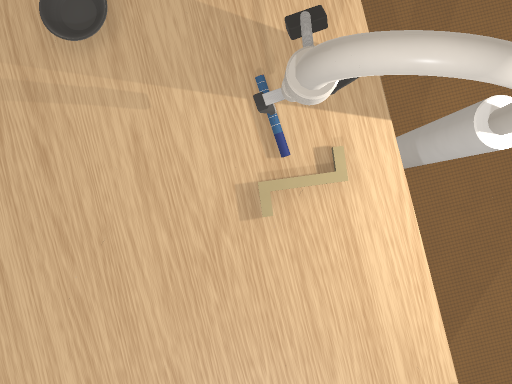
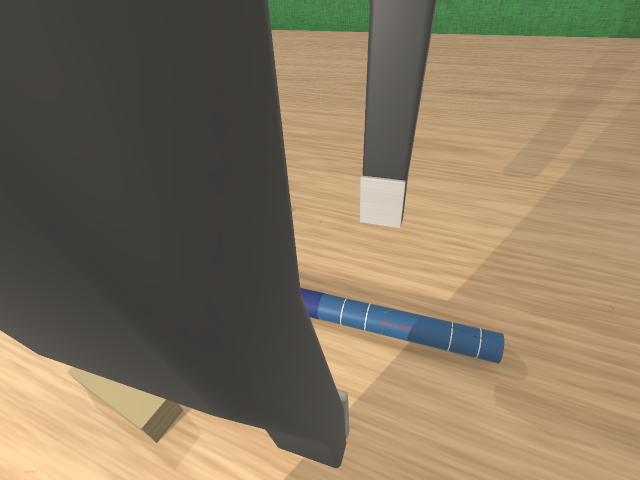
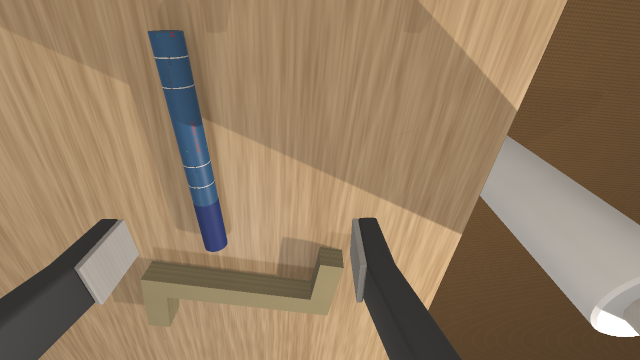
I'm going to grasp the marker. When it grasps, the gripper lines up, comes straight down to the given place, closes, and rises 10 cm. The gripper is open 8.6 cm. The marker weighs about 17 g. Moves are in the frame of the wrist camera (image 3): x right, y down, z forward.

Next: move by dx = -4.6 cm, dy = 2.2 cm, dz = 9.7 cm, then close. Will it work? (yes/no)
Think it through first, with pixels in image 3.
Open fingertips: (156, 240) and (274, 240)
Their height above the table: 0.8 cm
Way in: clear.
The fingers overlap it by 0.8 cm from their tips.
Width at the pads: 1.5 cm
Once gripped, the pads press on it about 5° from head-on.
Weight: about 17 g
Center of mass: (196, 159), 6.5 cm horizontally from the middle of where it's gripped
The pads can hold that.
Answer: yes

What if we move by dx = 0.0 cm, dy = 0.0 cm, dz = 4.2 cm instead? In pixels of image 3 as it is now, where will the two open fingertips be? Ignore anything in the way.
(183, 221) and (342, 220)

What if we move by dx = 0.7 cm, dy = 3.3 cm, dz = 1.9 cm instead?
(175, 301) and (362, 299)

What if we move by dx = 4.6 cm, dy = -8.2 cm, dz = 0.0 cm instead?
(250, 28) and (467, 29)

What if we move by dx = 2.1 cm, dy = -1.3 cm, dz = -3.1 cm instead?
(135, 213) and (435, 212)
